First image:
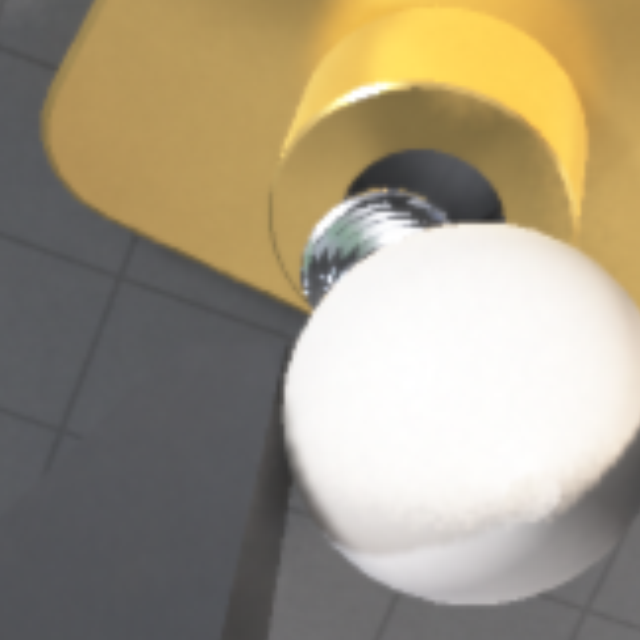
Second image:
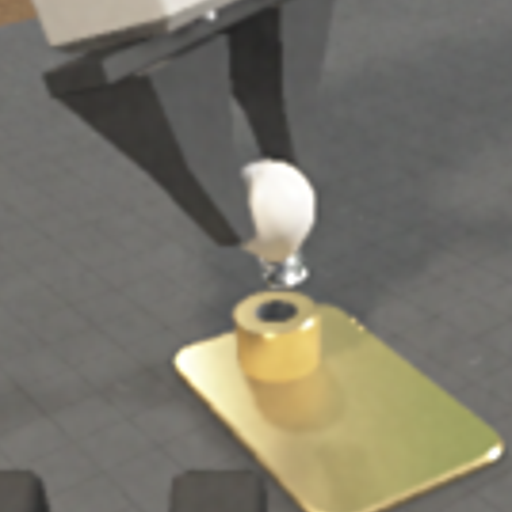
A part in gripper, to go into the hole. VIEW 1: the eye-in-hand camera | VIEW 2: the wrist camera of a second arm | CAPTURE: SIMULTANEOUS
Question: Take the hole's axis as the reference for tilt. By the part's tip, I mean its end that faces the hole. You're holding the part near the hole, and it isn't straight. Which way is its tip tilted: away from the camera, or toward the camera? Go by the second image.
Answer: away
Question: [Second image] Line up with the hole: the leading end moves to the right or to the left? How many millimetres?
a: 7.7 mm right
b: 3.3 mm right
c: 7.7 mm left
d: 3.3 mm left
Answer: d
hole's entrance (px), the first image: [423, 223]
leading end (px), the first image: [380, 261]
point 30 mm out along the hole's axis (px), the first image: [376, 418]
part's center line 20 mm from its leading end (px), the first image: [451, 371]
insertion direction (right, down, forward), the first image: [-0.05, -0.40, 0.91]
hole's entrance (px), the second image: [275, 311]
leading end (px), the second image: [285, 273]
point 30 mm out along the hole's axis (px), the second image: [269, 217]
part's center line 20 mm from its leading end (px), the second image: [272, 225]
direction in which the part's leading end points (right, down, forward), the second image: [0.16, 0.63, 0.76]
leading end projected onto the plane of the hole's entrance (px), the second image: [287, 310]
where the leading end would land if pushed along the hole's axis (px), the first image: [399, 190]
